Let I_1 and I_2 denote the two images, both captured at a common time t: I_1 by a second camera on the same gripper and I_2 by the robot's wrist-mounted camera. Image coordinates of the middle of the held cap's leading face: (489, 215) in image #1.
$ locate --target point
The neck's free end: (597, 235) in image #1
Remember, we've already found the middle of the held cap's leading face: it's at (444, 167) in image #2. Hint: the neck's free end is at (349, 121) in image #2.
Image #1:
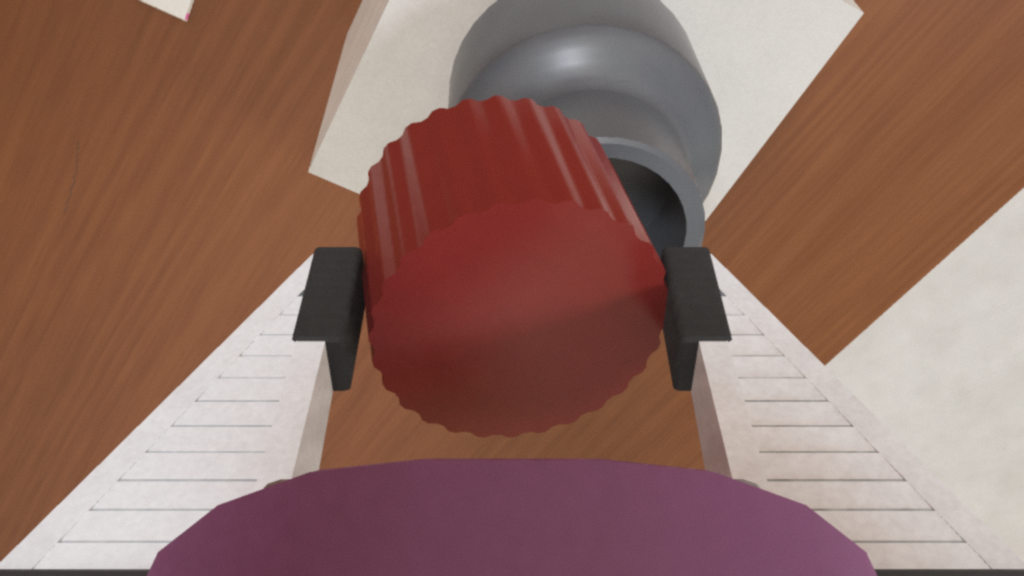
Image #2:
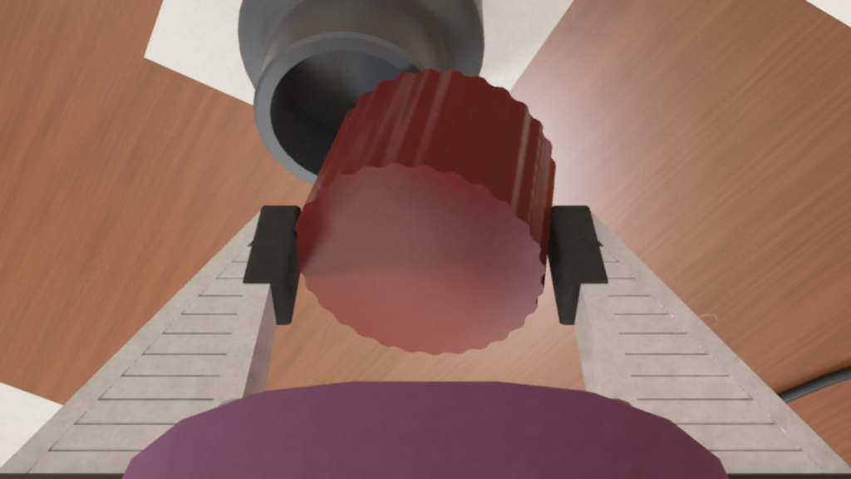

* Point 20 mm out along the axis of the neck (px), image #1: (611, 314)
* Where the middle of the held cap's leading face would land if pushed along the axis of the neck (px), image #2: (444, 153)
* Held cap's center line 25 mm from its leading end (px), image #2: (418, 260)
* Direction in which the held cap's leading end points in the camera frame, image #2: [0.18, -0.64, 0.75]
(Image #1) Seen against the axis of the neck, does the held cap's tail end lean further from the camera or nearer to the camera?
Further
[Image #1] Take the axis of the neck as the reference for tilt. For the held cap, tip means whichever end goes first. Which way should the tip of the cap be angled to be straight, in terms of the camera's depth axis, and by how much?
Away from the camera, 2.0°
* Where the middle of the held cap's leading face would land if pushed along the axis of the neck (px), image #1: (489, 200)
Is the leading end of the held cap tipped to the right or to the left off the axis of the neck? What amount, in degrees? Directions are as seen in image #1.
Left, 8.6 degrees
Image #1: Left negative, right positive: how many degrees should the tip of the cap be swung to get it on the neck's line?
8.6°
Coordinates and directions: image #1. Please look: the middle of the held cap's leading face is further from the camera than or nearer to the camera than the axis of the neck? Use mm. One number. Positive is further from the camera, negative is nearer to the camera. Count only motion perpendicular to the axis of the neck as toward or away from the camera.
-8.3
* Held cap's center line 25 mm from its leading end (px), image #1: (520, 320)
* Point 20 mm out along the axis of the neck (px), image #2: (337, 192)
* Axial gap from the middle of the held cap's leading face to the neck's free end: 4.2 mm
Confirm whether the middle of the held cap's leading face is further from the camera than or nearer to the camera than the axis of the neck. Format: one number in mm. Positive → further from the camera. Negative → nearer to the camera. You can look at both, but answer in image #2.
5.0
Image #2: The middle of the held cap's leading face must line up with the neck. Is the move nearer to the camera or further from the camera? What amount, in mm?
Nearer, 5.0 mm
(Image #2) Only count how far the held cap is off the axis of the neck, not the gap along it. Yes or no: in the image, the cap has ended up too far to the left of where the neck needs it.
No
